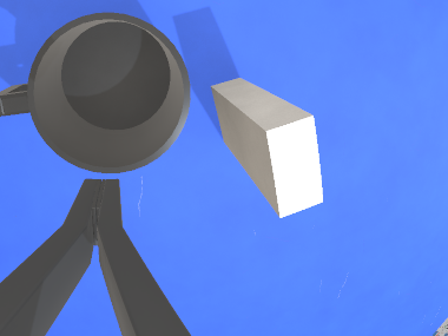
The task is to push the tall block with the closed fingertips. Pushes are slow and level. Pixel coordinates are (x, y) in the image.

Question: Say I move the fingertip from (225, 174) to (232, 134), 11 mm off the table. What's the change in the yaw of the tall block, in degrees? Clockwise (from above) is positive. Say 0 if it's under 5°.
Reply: 0
